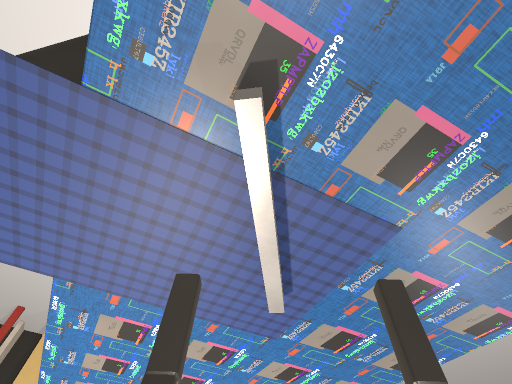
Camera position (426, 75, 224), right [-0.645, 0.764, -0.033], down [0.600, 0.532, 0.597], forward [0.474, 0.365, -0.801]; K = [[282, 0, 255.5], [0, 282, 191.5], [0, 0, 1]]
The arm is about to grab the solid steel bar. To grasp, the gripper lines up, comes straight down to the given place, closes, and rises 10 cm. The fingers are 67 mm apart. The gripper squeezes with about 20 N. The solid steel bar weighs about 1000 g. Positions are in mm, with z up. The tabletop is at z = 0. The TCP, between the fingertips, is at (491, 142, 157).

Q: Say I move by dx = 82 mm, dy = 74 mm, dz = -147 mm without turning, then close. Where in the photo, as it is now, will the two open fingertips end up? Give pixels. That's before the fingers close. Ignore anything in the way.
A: (243, 225) and (308, 227)

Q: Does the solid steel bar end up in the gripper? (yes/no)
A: yes

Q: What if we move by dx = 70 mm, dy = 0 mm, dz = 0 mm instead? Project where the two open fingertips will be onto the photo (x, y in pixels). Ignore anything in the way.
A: (125, 341) and (257, 346)

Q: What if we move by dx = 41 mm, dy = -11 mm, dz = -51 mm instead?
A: (163, 230) and (277, 233)

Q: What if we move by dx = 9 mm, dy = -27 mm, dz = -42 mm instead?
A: (161, 191) and (299, 194)

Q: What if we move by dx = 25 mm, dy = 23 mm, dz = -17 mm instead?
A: (217, 292) and (350, 296)

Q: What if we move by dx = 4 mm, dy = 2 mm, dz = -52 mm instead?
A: (218, 203) and (341, 206)

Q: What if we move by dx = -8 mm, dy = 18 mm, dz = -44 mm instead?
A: (253, 216) and (382, 219)
